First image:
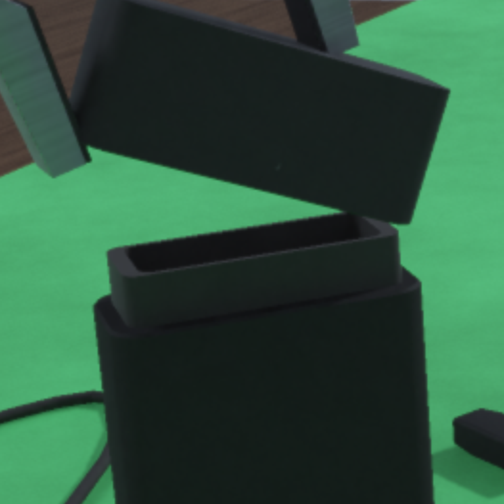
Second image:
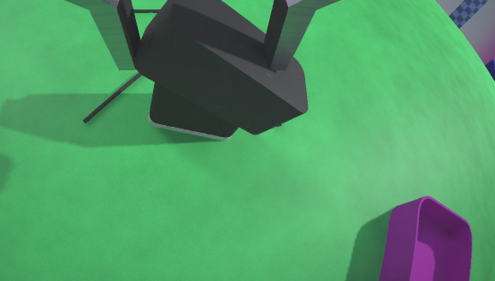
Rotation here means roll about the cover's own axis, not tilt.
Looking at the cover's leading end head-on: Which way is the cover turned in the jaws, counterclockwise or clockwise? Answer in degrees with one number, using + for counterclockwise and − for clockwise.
10

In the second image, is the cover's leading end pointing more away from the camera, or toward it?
Away

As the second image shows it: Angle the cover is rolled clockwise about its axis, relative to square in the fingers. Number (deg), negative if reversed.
10
